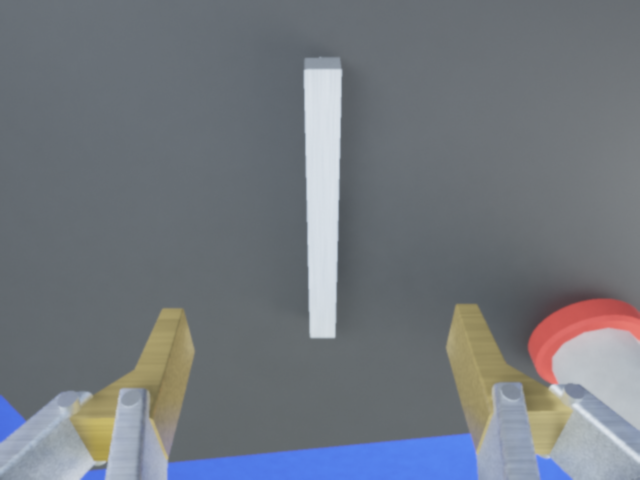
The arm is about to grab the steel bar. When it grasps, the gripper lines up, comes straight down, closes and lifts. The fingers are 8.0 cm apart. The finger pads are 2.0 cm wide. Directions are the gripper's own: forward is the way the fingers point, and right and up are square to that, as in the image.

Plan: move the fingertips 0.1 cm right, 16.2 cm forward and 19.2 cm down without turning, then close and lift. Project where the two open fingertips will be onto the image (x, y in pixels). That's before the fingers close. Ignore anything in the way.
(271, 338) and (370, 336)

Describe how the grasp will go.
The fingers miss it, and close on air.

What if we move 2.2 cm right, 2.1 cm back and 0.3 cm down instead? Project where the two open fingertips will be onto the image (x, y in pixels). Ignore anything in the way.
(256, 395) and (547, 391)

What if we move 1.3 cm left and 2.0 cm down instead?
(161, 372) and (402, 368)

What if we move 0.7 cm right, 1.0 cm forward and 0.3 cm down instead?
(219, 312) and (465, 308)

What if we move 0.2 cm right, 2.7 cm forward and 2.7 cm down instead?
(220, 325) and (429, 322)

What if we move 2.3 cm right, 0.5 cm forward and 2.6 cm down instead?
(271, 369) and (502, 366)

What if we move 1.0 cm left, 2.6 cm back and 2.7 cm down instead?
(153, 457) and (421, 452)

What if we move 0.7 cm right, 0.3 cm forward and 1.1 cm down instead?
(219, 347) and (465, 343)
